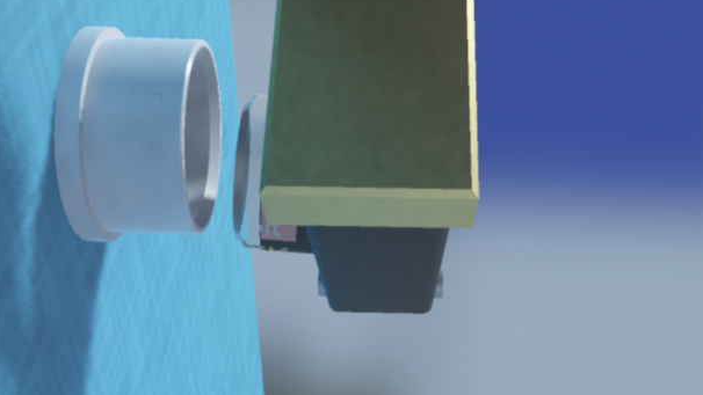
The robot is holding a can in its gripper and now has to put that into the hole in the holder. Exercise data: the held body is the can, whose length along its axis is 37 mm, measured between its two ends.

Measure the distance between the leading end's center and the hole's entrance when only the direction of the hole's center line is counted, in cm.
0.77 cm
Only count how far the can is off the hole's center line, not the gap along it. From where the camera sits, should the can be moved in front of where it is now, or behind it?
in front
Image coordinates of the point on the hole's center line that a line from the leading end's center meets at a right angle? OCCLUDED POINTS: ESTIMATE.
(241, 139)
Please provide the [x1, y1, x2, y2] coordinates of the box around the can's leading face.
[232, 103, 250, 238]
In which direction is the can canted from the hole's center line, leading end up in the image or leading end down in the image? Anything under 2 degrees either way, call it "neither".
up
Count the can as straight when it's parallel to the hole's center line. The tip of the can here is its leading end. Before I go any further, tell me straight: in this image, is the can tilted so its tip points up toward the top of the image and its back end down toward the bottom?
Yes
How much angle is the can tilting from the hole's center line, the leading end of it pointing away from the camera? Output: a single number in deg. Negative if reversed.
-3
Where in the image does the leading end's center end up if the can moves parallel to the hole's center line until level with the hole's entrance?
(205, 170)
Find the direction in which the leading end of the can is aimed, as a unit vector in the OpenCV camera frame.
[-1.00, -0.08, -0.06]
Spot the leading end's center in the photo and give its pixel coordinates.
(242, 171)
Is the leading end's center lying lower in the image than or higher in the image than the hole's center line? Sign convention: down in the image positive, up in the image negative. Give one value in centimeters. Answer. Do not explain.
0.67
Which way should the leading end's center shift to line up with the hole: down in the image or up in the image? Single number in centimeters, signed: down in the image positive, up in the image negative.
-0.67
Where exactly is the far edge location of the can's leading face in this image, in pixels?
(248, 170)
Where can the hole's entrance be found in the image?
(204, 138)
